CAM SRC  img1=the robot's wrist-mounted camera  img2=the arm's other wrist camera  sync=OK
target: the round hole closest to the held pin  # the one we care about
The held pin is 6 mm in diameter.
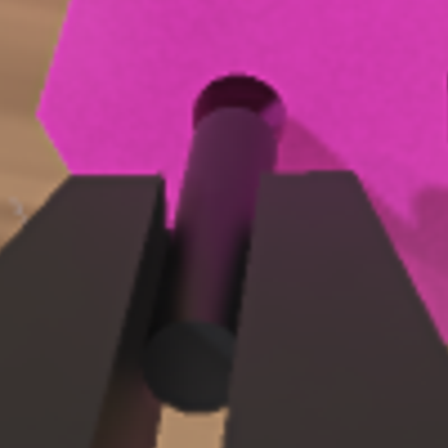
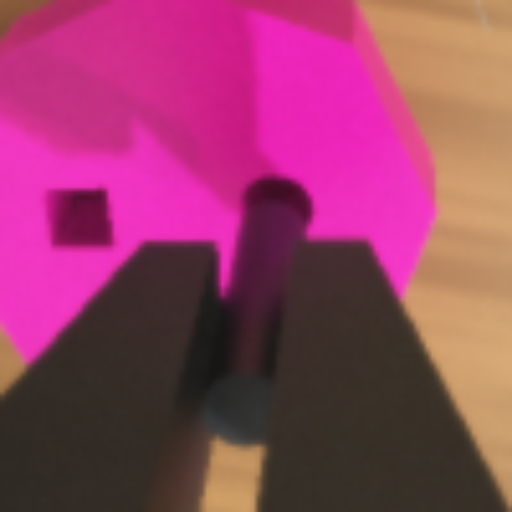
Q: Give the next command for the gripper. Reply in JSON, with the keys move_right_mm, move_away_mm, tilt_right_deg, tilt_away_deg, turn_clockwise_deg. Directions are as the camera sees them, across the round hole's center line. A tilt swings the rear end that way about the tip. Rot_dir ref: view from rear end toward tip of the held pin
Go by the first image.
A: {"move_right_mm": 0.0, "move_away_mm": 0.0, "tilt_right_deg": 0, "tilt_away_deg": 0, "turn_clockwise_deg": 0}
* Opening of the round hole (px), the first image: (239, 118)
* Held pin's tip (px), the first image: (234, 147)
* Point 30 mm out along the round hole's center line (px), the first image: (205, 324)
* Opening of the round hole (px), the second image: (276, 210)
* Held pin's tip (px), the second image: (272, 233)
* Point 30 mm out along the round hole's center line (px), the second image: (248, 375)
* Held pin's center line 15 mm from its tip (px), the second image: (259, 312)
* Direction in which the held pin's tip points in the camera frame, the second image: [0.01, -0.46, 0.89]
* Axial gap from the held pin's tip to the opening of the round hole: 5 mm
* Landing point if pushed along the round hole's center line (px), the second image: (276, 210)
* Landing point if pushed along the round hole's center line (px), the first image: (239, 118)
